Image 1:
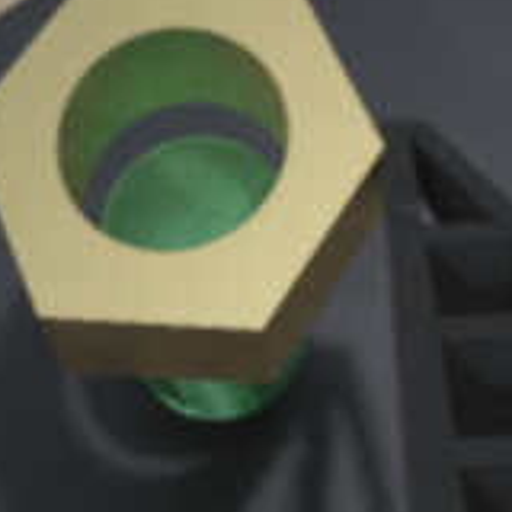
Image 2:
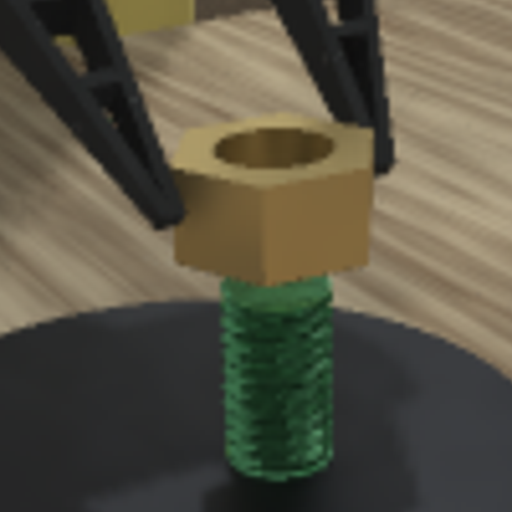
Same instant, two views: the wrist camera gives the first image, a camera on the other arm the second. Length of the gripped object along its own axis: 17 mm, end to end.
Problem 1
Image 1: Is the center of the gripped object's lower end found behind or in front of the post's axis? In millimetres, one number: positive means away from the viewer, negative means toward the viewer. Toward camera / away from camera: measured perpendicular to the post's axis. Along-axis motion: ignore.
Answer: 0.1
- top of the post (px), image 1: (196, 228)
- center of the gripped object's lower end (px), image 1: (189, 203)
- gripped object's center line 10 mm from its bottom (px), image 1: (180, 164)
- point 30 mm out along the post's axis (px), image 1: (167, 109)
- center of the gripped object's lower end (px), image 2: (275, 244)
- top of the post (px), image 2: (275, 281)
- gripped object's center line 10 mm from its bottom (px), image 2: (274, 188)
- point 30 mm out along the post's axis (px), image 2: (271, 111)
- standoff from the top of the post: 6.8 mm
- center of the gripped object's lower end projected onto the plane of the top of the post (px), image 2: (276, 281)
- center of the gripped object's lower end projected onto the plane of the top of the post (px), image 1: (195, 227)
